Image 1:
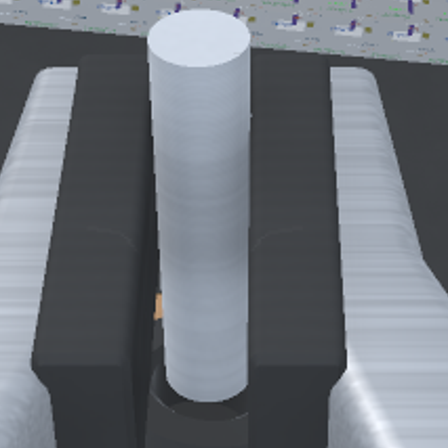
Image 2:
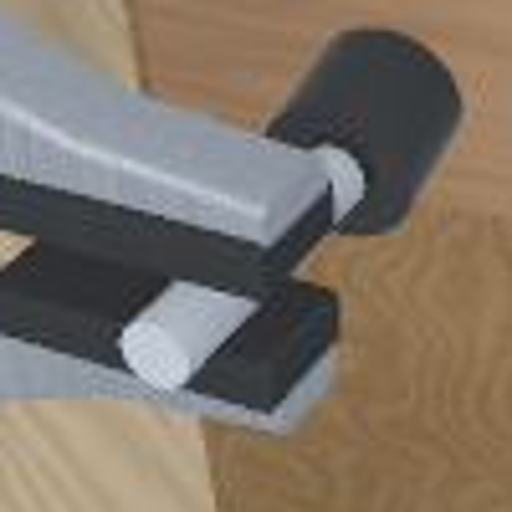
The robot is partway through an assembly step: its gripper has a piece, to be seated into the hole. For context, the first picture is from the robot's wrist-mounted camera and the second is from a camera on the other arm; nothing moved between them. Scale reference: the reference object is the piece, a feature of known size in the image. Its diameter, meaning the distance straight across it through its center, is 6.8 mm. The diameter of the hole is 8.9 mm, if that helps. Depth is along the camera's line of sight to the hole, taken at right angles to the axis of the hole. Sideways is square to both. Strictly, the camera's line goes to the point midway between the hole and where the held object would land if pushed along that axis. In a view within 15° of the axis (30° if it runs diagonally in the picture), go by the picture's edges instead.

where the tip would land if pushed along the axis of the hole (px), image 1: (208, 376)
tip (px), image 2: (333, 176)

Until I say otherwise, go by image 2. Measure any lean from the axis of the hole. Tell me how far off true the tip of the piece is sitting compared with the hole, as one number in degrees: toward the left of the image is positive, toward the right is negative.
-8°

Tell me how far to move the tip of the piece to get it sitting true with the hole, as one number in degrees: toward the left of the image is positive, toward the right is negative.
8°
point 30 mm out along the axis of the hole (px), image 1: (248, 47)
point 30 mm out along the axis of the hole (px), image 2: (205, 375)
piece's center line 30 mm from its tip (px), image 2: (166, 344)
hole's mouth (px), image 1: (208, 376)
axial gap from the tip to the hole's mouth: 0.7 mm
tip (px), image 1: (209, 370)

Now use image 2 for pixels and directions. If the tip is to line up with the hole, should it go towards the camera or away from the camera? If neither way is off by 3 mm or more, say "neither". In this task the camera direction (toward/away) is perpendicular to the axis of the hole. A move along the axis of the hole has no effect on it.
neither

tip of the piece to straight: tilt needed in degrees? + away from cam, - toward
-2°

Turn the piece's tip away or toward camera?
toward
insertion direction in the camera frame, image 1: [-0.11, 0.84, 0.53]
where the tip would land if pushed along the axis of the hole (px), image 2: (336, 172)
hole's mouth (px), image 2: (336, 172)
